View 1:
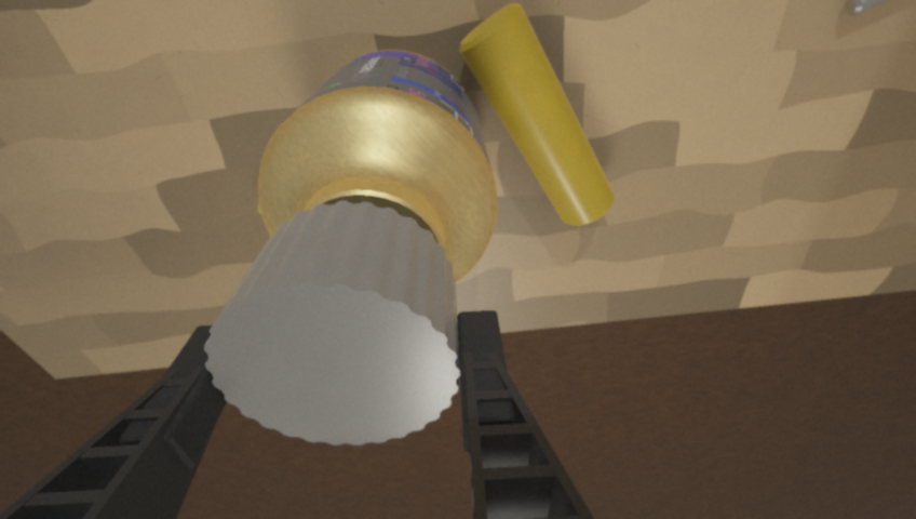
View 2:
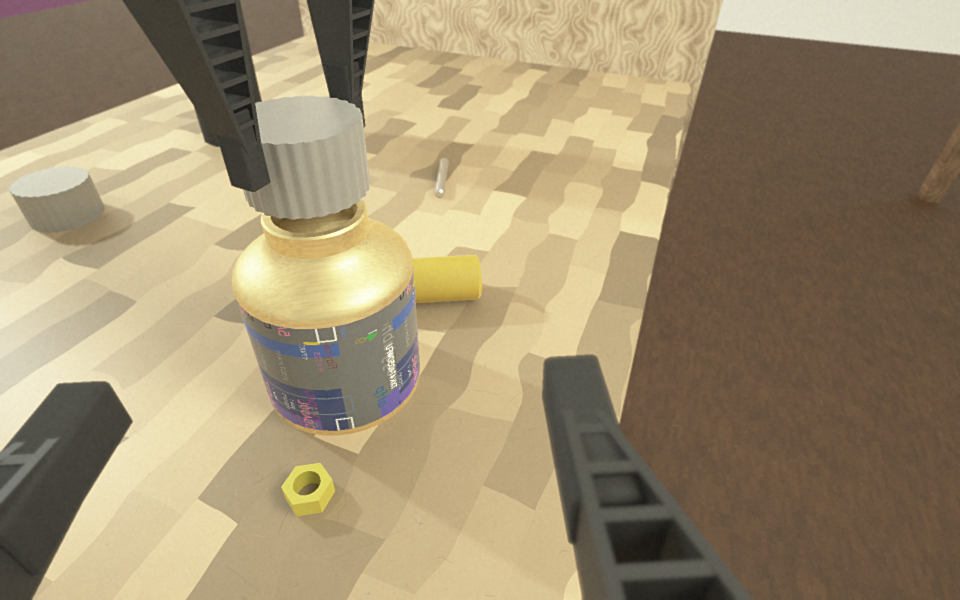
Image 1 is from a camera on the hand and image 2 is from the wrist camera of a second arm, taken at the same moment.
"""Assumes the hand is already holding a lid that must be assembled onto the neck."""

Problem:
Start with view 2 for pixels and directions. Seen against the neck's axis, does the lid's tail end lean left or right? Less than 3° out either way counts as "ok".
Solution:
ok
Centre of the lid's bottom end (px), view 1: (361, 285)
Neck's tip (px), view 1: (369, 261)
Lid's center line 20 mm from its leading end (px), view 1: (347, 339)
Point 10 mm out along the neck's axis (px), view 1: (363, 282)
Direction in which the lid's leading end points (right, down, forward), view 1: [-0.04, -0.58, 0.81]
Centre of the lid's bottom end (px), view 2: (309, 188)
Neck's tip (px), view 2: (314, 210)
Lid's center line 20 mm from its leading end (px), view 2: (300, 144)
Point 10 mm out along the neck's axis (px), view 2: (310, 190)
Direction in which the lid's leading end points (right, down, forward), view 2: [-0.02, 0.78, 0.62]
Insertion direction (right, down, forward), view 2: [-0.02, 0.78, 0.62]
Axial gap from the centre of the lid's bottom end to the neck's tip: 11.4 mm
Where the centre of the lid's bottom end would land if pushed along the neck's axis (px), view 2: (313, 211)
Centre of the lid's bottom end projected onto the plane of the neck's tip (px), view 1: (367, 261)

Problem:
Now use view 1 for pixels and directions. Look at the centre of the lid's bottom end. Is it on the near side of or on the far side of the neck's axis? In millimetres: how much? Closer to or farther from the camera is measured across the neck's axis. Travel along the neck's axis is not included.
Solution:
0.2 mm to the far side
